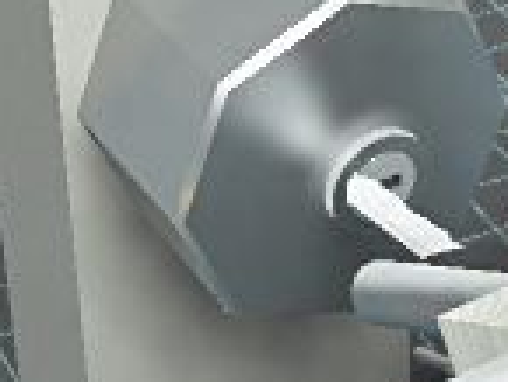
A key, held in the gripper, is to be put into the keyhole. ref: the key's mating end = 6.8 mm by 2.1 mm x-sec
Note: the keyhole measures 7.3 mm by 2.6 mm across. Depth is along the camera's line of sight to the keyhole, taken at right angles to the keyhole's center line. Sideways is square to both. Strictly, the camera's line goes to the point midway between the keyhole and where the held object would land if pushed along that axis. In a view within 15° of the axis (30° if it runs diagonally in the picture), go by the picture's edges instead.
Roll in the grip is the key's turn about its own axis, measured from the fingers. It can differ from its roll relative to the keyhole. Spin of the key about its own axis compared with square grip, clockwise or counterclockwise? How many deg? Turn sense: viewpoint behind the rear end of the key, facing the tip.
Hard to tell from this view: probably between 28° clockwise and 1° counterclockwise. I'd look again from closer, or from another side.

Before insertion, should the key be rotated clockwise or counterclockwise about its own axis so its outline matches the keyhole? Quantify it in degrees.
Unclear from this view: somewhere between 4° clockwise and 25° counterclockwise. A closer look or another angle would help.

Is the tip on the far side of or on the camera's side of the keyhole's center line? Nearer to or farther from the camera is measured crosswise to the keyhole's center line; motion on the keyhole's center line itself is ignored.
Camera's side

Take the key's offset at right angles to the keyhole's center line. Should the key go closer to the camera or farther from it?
Farther

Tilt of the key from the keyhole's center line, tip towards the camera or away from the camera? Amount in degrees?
8° away

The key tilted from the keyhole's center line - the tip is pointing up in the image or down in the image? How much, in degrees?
4° down

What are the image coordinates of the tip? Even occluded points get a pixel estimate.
(355, 183)

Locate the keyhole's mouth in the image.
(382, 185)

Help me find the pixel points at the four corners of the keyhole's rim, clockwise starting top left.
(362, 186), (400, 172), (400, 185), (363, 199)

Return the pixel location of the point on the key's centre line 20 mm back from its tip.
(421, 232)

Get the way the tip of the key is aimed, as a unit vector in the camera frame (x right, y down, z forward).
[-0.42, -0.30, 0.86]

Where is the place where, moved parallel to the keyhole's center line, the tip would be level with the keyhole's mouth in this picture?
(349, 177)

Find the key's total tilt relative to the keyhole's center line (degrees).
9
